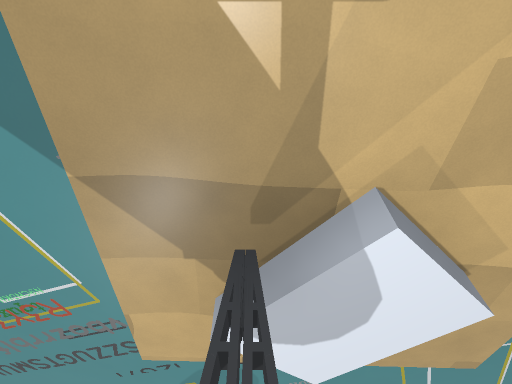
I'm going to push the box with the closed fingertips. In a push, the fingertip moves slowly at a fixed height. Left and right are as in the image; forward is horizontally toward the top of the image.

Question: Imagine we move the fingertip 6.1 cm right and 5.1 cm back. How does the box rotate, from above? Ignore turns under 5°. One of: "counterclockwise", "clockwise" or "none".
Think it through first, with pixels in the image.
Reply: The push goes from (245, 256) to (353, 316).
In the image, it goes mostly right.
The center of mass is at (339, 305). Projected to the push's height, it's at (340, 309).
The push's line passes through the center of mass.
Pushing right, through the center of mass, slides it with almost no turn.
Answer: none

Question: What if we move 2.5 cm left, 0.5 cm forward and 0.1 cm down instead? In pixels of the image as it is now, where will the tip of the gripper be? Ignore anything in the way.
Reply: (190, 247)

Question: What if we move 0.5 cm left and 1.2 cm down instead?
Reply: (237, 238)

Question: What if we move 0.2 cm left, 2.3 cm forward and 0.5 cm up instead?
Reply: (238, 228)

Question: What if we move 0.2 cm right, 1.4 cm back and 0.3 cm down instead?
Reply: (249, 271)
